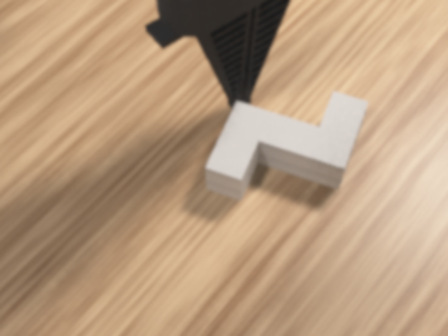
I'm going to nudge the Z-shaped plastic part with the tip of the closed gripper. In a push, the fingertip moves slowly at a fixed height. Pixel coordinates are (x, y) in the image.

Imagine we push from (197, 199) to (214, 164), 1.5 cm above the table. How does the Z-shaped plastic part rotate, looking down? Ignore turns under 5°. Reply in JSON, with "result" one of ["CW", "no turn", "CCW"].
{"result": "CW"}
